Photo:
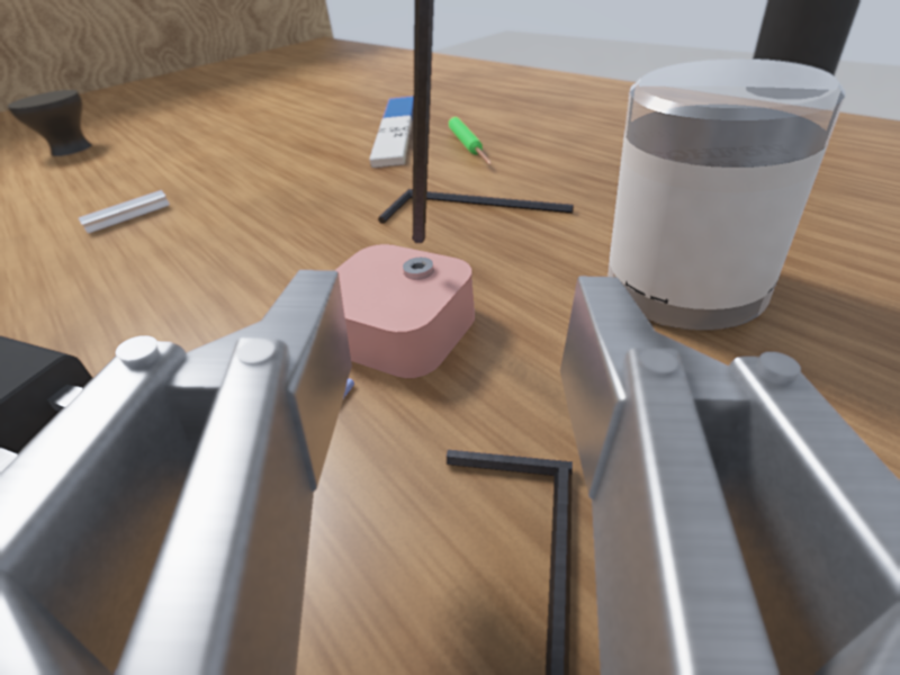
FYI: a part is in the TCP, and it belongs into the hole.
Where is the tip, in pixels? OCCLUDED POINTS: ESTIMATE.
(418, 240)

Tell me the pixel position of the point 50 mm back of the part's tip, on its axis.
(422, 75)

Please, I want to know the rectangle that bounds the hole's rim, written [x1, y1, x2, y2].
[410, 261, 424, 268]

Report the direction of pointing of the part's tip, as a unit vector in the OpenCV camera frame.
[-0.07, 0.56, 0.82]

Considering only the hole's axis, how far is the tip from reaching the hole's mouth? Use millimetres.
8.6 mm

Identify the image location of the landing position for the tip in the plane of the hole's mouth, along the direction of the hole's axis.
(422, 264)

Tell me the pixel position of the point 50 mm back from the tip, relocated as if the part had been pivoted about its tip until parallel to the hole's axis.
(390, 53)

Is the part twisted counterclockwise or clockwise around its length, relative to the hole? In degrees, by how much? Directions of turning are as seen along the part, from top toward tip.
Unclear from this view: somewhere between 13.0 deg clockwise and 27.0 deg counterclockwise. I'd look again from closer, or from another side.

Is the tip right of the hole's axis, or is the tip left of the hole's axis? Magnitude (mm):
Right, 1.4 mm

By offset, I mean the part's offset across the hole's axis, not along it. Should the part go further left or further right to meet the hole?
left

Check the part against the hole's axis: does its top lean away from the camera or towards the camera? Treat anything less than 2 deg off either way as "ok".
Towards

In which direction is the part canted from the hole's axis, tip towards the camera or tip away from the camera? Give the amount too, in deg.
Away, 17.2 deg

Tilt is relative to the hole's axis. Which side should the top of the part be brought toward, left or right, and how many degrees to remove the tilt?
Left, 7.0°
